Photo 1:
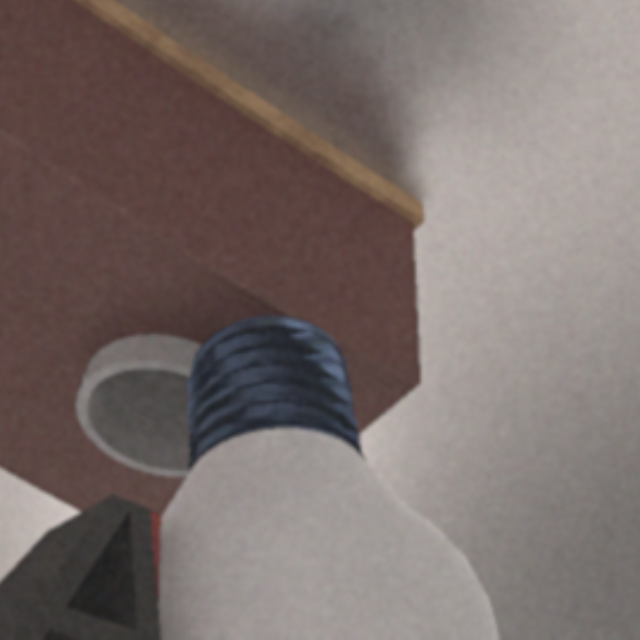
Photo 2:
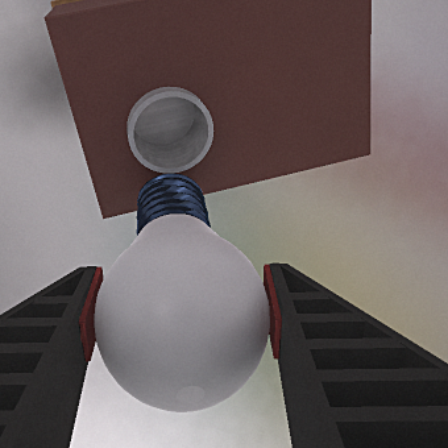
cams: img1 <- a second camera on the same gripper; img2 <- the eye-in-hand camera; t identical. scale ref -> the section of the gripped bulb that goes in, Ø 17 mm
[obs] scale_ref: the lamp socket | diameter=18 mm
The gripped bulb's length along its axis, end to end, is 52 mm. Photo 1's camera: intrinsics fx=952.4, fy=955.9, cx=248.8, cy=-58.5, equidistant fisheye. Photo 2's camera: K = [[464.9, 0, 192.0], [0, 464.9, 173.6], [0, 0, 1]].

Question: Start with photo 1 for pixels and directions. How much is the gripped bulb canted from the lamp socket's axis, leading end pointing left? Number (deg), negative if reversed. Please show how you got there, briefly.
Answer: Leading end at [267, 371]
30 mm back along its center line: [288, 601]
If it were straight, that would be at [231, 606]
The difference has a component of 54.1 px right
At about 12.04 px/mm, that's 54.1 / 12.04 = 4.5 mm
Its rear end leans asin(4.5 / 30) = 9° that way, so its leading end points left
Answer: 9

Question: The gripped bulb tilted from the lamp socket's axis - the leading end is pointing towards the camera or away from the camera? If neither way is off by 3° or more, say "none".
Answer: Away

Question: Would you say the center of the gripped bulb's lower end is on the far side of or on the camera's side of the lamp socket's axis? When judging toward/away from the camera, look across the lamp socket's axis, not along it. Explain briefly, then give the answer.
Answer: Photo 1: leading end at [267, 371], lamp socket at [162, 422]
Photo 2: leading end at [170, 200], lamp socket at [171, 133]
Let g be the gap along the axis, d the offset away from photo 1's camera, and s the offset to the right in photo 1
s ≈ 10.3 mm
In photo 1 it looks -8.1 mm out along the axis: 0.76 g + 0.65 d - 0.04 s = -8.1
In photo 2 it looks 14.9 mm out along the axis: 0.36 g - 0.91 d + 0.21 s = 14.9
Solving: g = 1.4 mm, d = -13.4 mm
Answer: Camera's side
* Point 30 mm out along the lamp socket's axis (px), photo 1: [104, 637]
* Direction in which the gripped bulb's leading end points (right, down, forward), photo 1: [-0.04, -0.29, 0.96]
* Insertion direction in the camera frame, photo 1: [0.12, -0.32, 0.94]
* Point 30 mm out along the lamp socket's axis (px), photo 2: [196, 188]
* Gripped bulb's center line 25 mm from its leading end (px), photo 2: [177, 270]
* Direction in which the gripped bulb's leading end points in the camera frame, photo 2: [-0.10, -0.53, 0.84]
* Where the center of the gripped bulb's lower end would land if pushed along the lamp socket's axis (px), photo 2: [169, 197]
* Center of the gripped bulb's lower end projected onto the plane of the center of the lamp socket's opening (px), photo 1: [269, 362]
